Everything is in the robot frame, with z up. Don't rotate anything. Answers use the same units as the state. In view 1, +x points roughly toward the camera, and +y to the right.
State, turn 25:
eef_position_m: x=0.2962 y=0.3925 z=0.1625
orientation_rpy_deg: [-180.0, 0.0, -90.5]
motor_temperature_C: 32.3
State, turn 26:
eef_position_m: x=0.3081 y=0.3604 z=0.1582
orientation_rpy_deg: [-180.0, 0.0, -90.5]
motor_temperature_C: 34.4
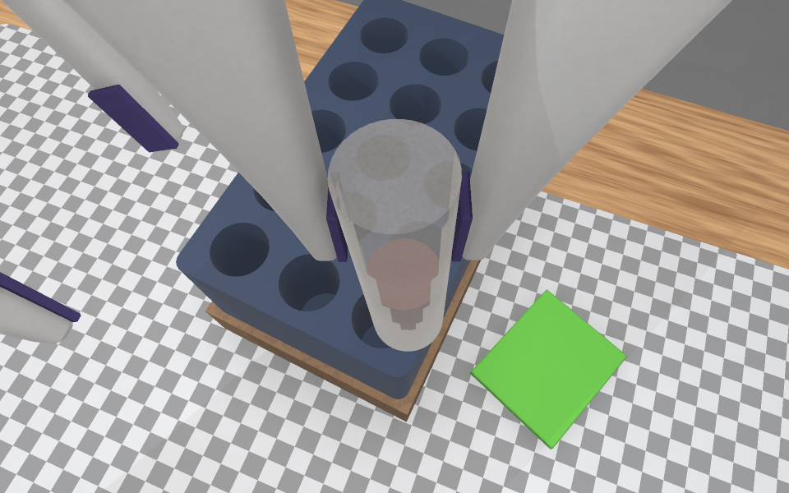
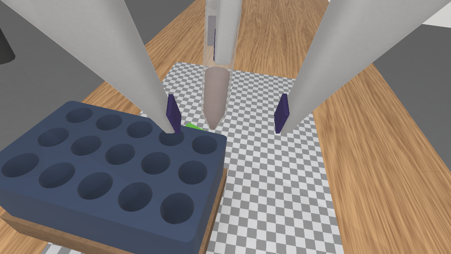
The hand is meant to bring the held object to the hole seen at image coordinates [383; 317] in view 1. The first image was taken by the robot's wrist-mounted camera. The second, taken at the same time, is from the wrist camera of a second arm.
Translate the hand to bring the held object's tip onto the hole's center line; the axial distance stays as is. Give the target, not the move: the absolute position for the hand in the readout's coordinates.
x=0.3001 y=0.3515 z=0.1582

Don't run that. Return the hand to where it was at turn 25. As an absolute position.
x=0.2962 y=0.3925 z=0.1625
